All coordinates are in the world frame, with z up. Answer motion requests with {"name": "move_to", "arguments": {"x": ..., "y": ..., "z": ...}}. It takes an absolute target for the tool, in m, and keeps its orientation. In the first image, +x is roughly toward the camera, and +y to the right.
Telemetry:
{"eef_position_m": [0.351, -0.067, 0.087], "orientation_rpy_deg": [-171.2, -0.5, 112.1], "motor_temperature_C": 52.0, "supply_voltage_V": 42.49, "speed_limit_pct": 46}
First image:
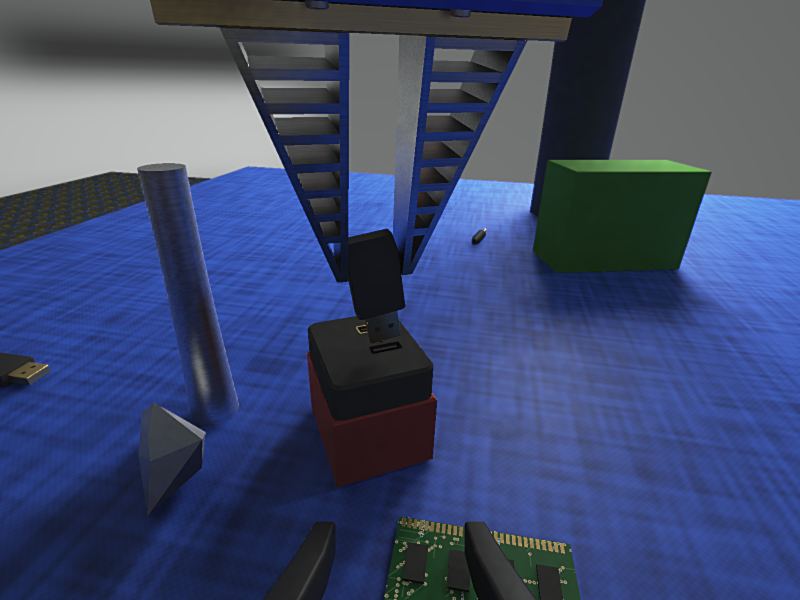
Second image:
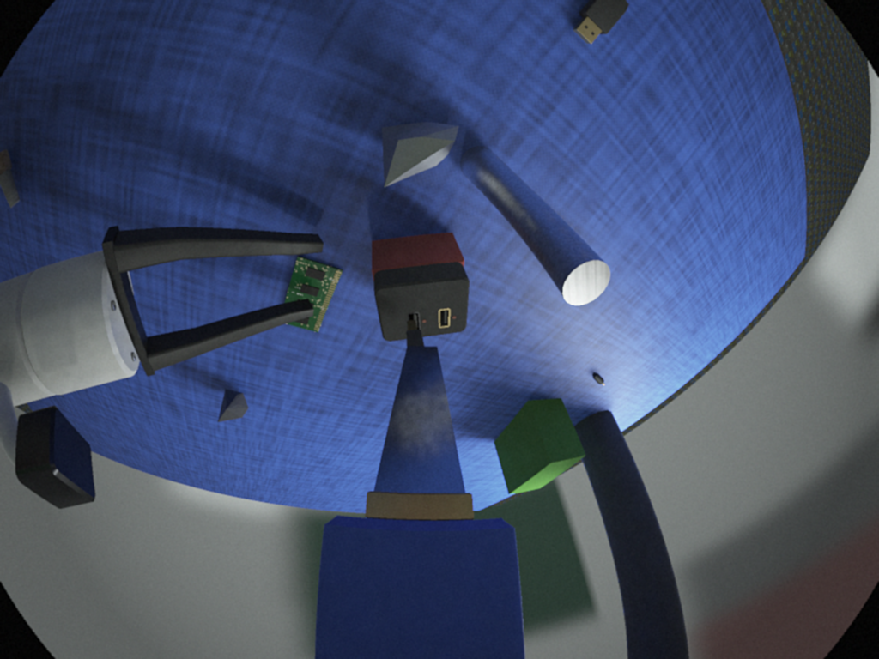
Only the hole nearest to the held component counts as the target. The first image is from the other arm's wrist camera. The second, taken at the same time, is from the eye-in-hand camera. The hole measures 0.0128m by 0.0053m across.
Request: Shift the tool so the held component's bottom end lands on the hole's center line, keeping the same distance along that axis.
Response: {"name": "move_to", "arguments": {"x": 0.349, "y": -0.067, "z": 0.087}}
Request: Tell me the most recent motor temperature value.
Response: 52.0 C
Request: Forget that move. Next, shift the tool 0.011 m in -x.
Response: {"name": "move_to", "arguments": {"x": 0.340, "y": -0.067, "z": 0.087}}
